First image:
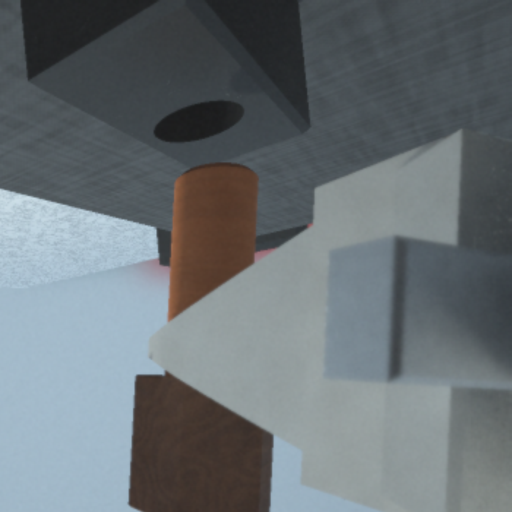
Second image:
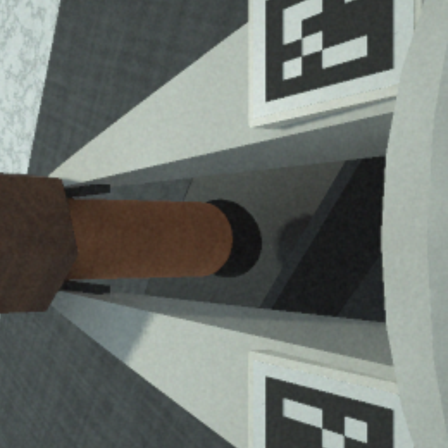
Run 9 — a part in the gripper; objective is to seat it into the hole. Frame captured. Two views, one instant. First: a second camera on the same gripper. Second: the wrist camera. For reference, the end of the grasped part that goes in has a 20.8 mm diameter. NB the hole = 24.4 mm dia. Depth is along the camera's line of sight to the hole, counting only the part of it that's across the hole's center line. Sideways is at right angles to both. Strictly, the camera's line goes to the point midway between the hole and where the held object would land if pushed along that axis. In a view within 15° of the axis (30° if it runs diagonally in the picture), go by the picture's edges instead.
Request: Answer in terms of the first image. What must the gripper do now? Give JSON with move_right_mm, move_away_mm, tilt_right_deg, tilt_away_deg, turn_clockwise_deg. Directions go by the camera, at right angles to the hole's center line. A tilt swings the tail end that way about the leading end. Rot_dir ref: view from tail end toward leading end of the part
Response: {"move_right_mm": -3.3, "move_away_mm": 8.7, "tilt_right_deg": 8, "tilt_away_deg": 4, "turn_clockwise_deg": 0}
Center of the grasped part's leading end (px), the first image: (215, 176)
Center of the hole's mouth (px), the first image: (197, 123)
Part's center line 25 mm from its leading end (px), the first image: (210, 270)
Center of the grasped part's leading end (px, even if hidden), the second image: (202, 239)
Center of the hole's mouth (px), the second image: (221, 238)
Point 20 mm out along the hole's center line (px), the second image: (171, 248)
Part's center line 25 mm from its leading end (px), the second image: (128, 239)
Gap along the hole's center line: 18 mm
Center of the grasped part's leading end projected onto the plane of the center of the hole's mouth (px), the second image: (249, 229)
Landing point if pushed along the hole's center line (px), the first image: (209, 106)
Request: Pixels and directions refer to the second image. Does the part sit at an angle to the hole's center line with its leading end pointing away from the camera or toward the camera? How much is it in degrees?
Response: 0°
